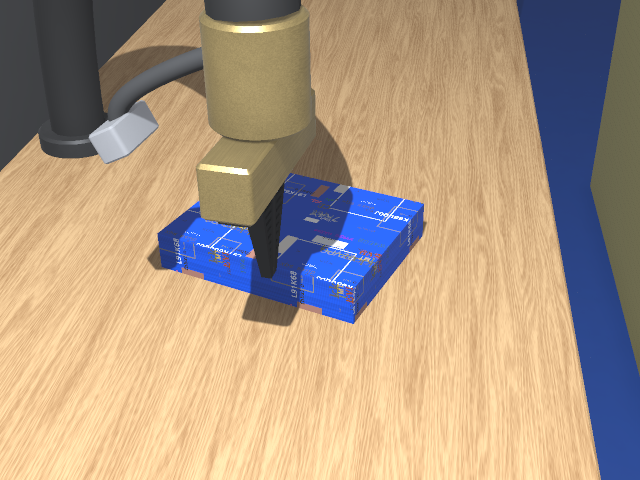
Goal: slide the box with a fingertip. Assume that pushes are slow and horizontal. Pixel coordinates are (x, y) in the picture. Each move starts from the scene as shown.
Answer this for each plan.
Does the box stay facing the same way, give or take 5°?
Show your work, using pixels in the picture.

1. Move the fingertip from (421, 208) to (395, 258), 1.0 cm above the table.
Center of mass: (294, 234)
Looking along the push, its line passes 9.4 cm left of the center of mass.
Pushing on the left turns it clockwise.
Answer: No.

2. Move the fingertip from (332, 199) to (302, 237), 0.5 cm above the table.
Center of mass: (294, 234)
The line of the push goes through the center of mass.
That leaves almost no lever to turn it.
Answer: Yes.
